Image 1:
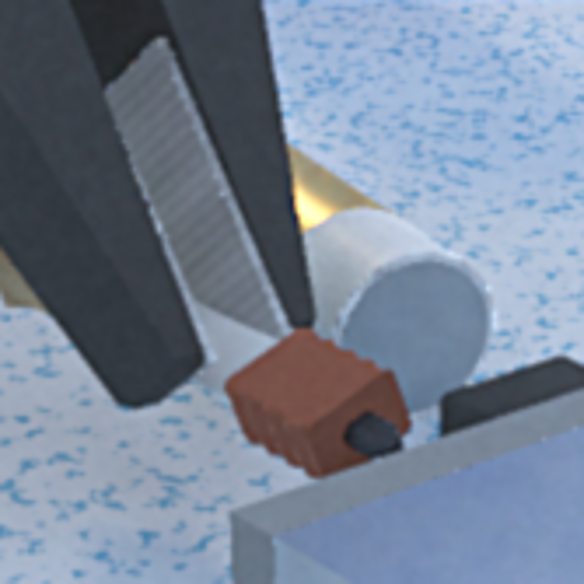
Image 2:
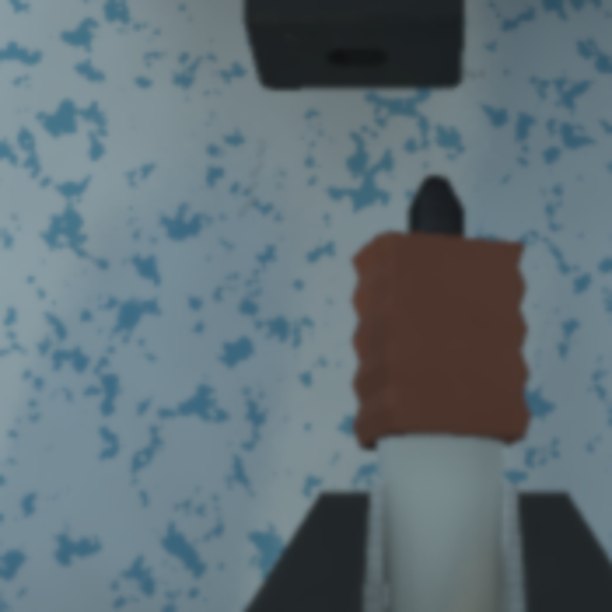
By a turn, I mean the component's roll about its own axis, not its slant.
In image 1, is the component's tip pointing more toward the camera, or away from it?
toward
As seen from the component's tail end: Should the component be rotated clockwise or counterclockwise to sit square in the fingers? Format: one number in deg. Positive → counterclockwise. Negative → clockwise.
20
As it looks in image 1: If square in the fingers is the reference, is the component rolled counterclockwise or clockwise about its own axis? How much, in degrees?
20° counterclockwise
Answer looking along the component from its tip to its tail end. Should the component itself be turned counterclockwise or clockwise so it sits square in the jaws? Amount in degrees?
20° clockwise
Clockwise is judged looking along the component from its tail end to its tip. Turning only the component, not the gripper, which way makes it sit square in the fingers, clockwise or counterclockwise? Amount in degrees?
20° counterclockwise
